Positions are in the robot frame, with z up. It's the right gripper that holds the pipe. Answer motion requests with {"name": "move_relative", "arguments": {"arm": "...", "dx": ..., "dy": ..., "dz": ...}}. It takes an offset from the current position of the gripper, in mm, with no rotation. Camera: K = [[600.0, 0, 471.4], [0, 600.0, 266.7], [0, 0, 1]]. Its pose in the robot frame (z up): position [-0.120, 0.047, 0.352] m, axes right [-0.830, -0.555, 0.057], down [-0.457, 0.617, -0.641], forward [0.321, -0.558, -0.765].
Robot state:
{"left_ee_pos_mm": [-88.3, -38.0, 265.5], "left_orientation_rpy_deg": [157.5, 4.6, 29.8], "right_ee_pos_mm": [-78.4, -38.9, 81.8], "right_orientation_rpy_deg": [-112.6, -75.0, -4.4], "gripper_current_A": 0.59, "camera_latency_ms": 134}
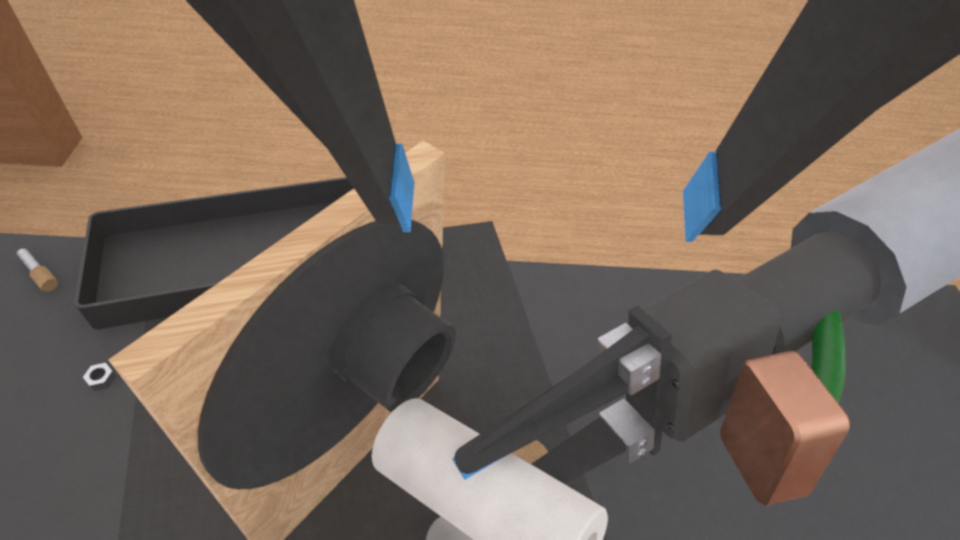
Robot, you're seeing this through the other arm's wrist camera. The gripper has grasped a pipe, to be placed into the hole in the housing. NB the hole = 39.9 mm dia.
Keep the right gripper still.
{"name": "move_relative", "arguments": {"arm": "right", "dx": 0.0, "dy": 0.0, "dz": 0.0}}

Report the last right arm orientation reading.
[-112.6, -75.0, -4.4]
